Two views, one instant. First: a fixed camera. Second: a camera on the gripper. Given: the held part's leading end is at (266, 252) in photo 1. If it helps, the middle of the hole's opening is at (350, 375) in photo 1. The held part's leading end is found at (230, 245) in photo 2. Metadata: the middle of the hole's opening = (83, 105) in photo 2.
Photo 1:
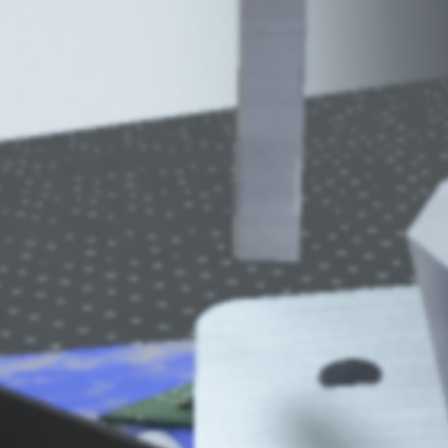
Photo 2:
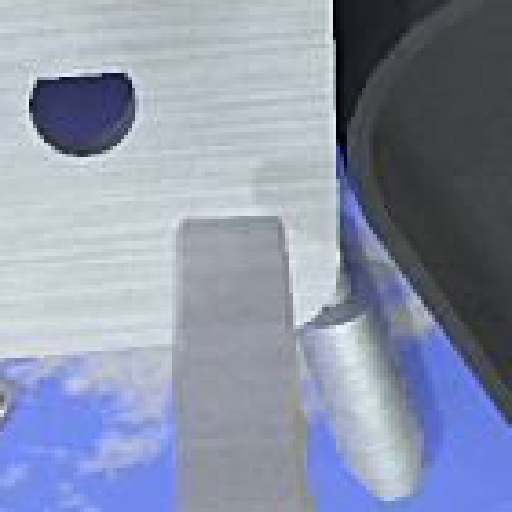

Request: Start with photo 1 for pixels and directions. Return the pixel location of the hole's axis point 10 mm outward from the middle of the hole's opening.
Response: (346, 318)
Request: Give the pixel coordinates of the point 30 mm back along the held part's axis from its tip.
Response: (271, 58)
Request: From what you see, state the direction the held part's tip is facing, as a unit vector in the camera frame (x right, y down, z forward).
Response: [0.01, 0.87, 0.48]
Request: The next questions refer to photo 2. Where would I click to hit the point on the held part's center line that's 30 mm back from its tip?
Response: (237, 430)
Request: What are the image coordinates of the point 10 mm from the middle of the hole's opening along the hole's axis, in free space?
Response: (90, 139)
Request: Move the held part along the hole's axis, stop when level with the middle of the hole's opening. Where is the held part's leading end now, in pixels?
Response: (207, 178)
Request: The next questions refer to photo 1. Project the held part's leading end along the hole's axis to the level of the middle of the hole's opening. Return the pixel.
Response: (275, 353)
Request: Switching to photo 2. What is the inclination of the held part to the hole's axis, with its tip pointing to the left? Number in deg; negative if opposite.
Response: -7
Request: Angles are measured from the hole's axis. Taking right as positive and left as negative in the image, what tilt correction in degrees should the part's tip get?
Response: -7°
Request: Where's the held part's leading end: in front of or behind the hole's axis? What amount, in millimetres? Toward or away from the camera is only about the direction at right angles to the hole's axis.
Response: behind, 10 mm
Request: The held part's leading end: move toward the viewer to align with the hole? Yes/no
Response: yes
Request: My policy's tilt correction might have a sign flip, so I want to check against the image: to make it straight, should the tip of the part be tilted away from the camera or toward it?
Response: The tip should be tilted away from the camera.
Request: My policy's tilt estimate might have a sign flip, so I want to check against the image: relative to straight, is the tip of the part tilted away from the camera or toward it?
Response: The tip is tilted toward the camera.
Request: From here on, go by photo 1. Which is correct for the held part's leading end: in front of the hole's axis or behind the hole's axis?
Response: behind
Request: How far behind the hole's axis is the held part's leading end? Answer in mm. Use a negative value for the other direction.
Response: 8
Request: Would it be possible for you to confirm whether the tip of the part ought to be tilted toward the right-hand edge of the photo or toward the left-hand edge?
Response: It ought to be tilted toward the right-hand edge.
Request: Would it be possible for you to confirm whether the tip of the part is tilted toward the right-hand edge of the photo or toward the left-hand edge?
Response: It is tilted toward the left-hand edge.
